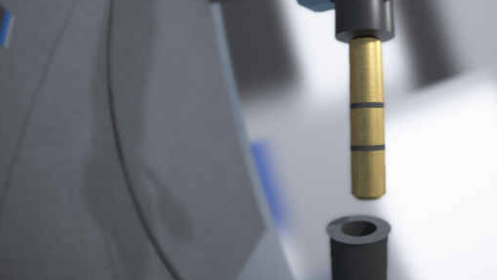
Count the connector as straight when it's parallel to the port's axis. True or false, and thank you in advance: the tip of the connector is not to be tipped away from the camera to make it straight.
False
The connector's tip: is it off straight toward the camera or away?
Toward, by 12°.
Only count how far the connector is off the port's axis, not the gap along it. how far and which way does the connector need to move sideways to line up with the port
1.9 mm left
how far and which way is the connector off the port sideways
1.9 mm right
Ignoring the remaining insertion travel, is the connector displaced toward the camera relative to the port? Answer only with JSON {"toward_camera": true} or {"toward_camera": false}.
{"toward_camera": true}
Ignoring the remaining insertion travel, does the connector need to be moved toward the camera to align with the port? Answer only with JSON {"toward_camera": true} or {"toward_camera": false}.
{"toward_camera": false}
